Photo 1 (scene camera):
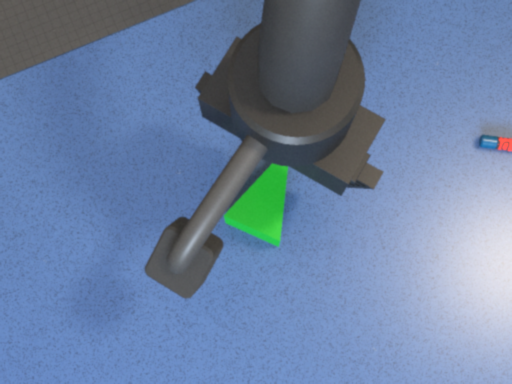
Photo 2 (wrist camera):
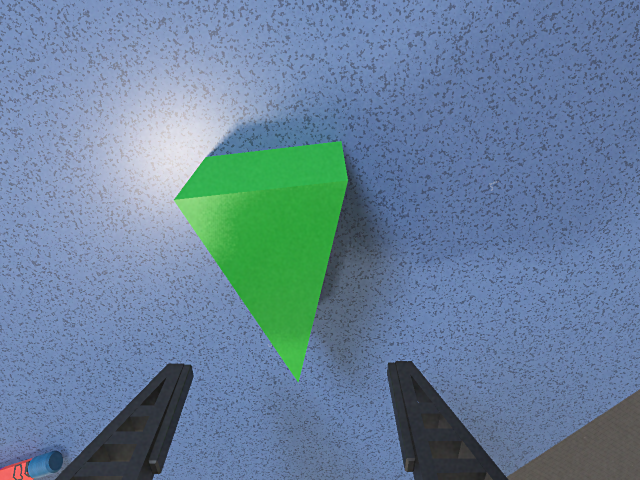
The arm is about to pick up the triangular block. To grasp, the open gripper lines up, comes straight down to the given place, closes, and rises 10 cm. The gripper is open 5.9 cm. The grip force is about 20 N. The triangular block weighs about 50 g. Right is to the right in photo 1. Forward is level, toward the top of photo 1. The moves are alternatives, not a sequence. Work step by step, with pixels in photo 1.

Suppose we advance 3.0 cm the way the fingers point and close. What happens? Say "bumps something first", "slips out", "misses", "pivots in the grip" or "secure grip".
Open fingertips: (249, 149) and (315, 186)
Their height above the table: 1.3 cm
Way in: clear.
The fingers overlap it by 2.3 cm from their tips.
Width at the pads: 1.0 cm
Once gripped, the pads press on it about 20° from head-on.
Weight: about 50 g
Center of mass: (264, 204), 3.2 cm horizontally from the middle of where it's gripped
The pads can hold that.
Answer: secure grip

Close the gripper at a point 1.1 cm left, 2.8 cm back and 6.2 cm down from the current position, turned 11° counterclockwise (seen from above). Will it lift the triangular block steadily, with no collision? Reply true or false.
Open fingertips: (232, 198) and (301, 222)
Their height above the table: -1.9 cm
Way in: a finger hits the table at (232, 190).
Answer: false

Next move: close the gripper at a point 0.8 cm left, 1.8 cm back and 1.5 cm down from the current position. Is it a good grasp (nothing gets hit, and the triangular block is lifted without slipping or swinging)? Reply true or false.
Open fingertips: (238, 167) and (306, 206)
Their height above the table: 2.8 cm
Way in: clear.
The fingers overlap it by 0.7 cm from their tips.
Width at the pads: 2.3 cm
Once gripped, the pads press on it about 20° from head-on.
Weight: about 50 g
Center of mass: (264, 204), 1.3 cm horizontally from the middle of where it's gripped
The pads can hold that.
Answer: true

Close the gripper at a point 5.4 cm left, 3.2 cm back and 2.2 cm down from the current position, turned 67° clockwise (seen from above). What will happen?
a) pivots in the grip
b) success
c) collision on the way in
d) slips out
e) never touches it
Open fingertips: (205, 245) and (216, 168)
Their height above the table: 2.0 cm
Way in: clear.
Between the pads: nothing. They close 0.9 cm to the side of it.
Answer: e

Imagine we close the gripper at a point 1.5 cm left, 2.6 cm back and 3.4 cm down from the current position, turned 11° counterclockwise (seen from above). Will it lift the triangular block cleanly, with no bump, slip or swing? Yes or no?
Open fingertips: (226, 189) and (298, 214)
Their height above the table: 0.9 cm
Way in: clear.
The fingers overlap it by 2.7 cm from their tips.
Width at the pads: 2.9 cm
Once gripped, the pads press on it about 20° from head-on.
Weight: about 50 g
Center of mass: (264, 204), 0.3 cm horizontally from the middle of where it's gripped
The pads can hold that.
Answer: Yes
